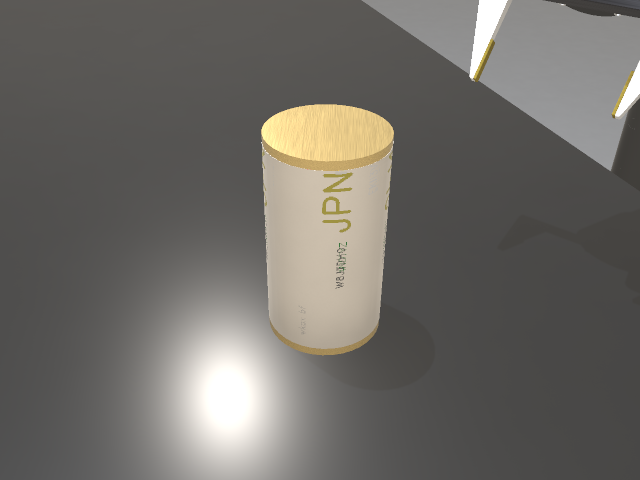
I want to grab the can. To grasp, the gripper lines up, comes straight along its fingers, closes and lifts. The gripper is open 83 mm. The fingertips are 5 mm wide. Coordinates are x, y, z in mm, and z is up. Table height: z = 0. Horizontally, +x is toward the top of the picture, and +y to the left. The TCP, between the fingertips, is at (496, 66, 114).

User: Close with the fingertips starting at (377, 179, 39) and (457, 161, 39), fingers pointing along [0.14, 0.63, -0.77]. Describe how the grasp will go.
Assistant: It slips out as the fingers close.
